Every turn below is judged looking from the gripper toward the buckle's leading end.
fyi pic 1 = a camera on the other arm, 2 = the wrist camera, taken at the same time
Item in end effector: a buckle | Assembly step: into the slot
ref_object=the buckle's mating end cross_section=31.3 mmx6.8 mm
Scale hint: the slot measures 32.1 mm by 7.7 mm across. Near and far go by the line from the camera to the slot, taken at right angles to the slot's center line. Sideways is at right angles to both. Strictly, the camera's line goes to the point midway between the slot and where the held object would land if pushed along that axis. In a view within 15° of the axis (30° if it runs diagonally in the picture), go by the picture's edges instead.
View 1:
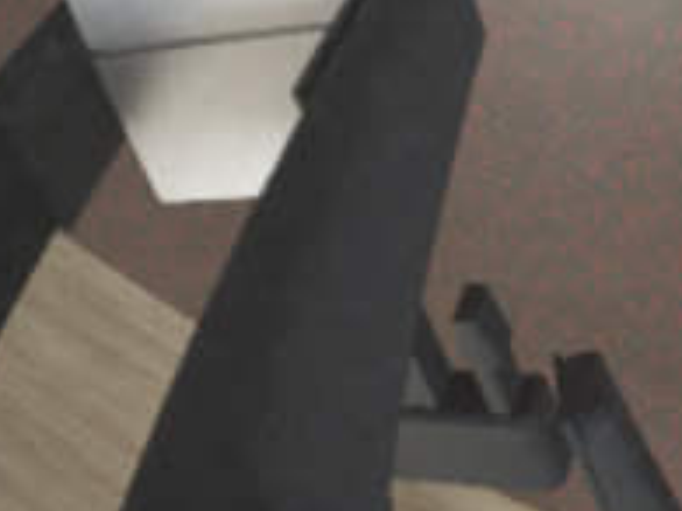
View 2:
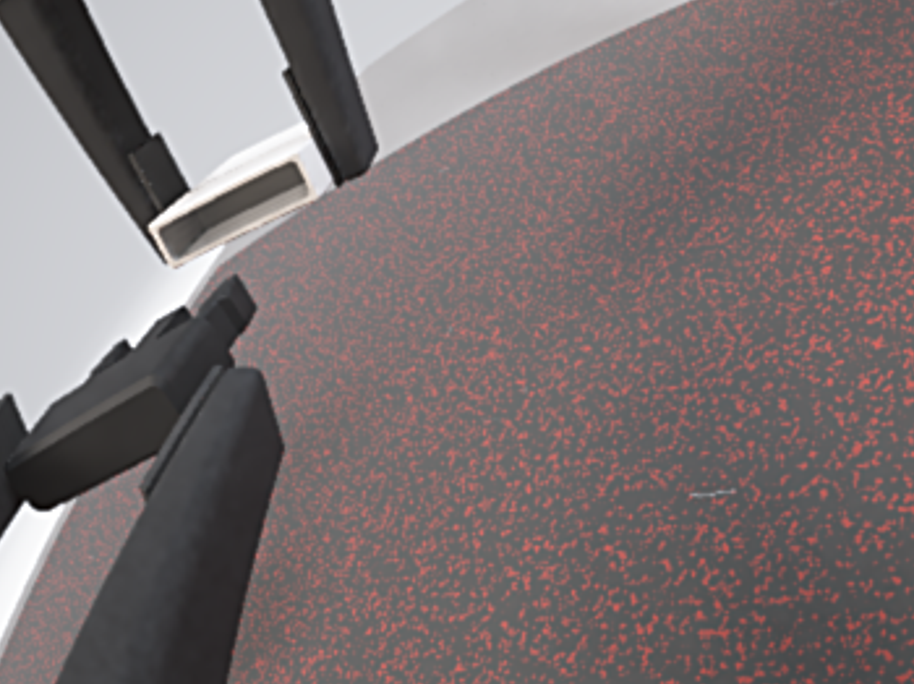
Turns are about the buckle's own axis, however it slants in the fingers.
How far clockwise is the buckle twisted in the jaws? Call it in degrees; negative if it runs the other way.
-19
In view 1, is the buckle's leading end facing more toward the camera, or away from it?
Toward
